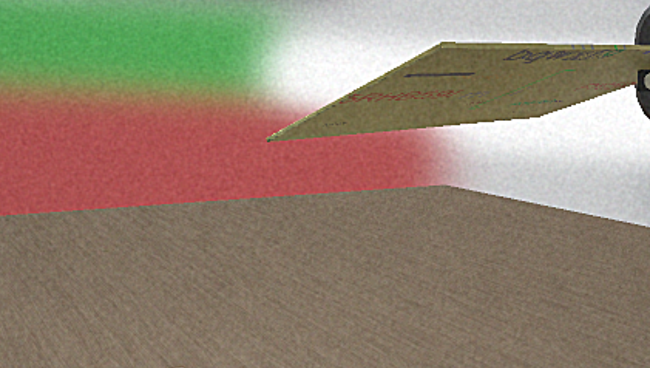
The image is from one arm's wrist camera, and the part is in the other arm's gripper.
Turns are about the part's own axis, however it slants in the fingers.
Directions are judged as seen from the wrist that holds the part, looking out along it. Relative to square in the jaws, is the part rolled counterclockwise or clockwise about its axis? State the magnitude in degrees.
clockwise, 19°
